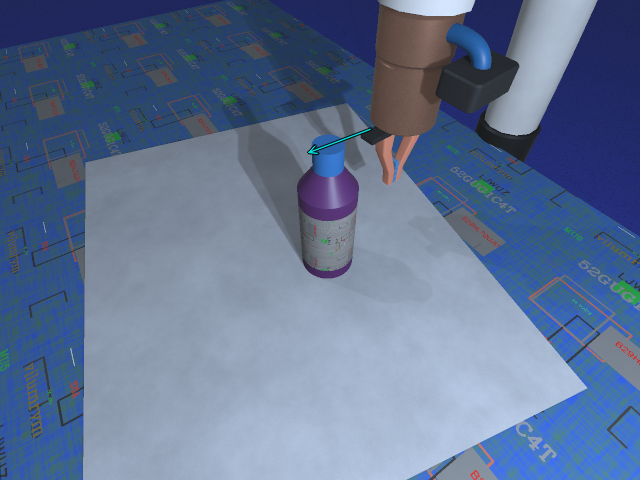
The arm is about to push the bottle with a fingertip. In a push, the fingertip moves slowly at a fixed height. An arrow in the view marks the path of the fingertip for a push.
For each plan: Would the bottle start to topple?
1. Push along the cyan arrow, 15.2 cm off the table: Yes
